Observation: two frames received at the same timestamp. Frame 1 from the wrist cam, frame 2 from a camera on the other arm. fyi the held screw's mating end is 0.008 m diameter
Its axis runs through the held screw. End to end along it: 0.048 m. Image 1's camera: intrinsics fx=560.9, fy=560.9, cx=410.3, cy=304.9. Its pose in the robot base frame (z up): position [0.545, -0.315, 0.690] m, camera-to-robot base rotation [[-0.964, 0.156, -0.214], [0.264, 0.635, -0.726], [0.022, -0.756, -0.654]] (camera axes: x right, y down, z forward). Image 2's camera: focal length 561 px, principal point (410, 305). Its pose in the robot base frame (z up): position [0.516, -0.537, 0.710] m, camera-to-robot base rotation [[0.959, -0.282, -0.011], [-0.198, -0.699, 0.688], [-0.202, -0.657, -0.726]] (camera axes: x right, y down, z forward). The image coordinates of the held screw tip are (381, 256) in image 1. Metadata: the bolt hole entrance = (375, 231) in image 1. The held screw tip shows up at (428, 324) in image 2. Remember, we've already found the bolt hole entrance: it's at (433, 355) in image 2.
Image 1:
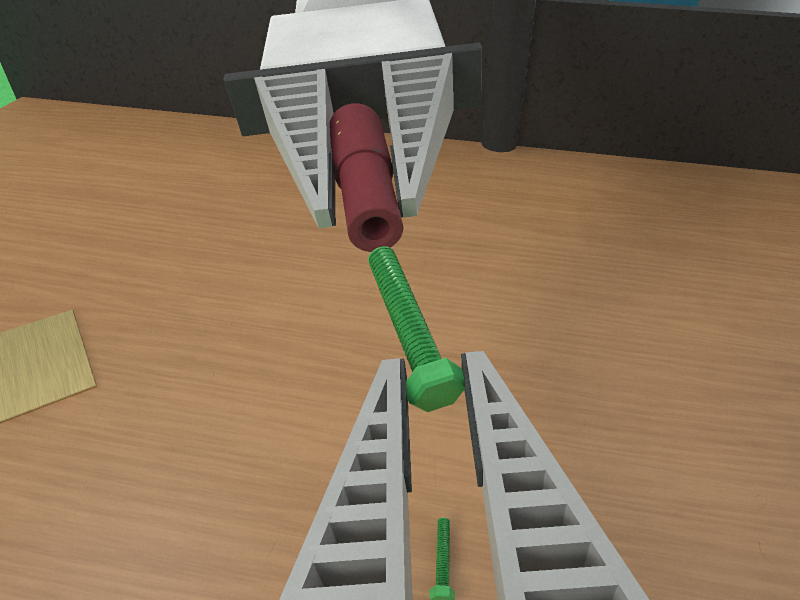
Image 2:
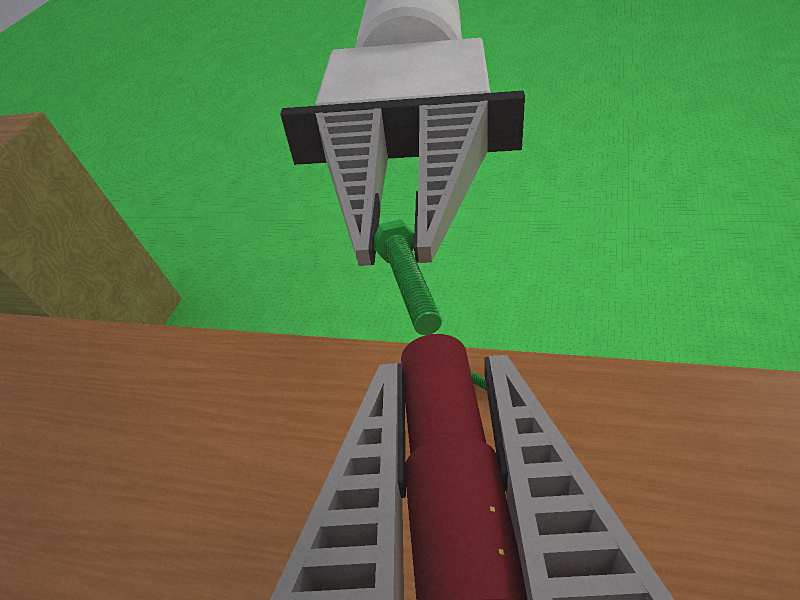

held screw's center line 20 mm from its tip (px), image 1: (403, 308)
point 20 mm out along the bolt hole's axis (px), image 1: (385, 277)
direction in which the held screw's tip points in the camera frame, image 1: [-0.31, -0.72, 0.62]
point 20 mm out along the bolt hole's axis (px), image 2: (425, 302)
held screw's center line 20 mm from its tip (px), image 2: (411, 282)
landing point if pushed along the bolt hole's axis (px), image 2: (433, 355)
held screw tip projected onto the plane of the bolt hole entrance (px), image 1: (376, 231)
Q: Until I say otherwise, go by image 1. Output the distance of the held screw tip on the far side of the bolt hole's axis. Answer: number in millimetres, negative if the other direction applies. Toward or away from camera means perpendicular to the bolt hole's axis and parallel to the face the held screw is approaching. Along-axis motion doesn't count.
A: 0.0
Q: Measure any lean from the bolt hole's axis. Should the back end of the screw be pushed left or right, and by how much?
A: Left, 8.3°
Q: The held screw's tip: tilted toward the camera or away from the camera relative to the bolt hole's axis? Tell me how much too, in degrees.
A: 4.6° toward
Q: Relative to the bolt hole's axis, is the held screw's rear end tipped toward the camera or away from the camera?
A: away
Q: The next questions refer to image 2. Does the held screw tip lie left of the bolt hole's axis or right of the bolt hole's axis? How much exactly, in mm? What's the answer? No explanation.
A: 0.1 mm left
